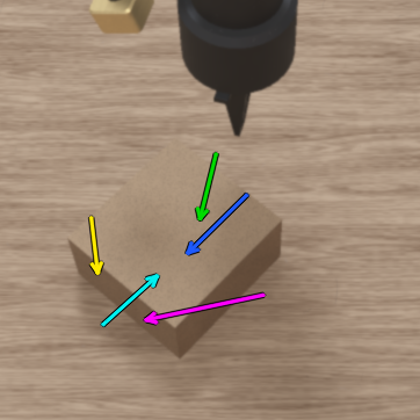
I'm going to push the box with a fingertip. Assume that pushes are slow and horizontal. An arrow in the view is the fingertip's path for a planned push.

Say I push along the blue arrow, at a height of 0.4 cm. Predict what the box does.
It slides along with almost no turn.
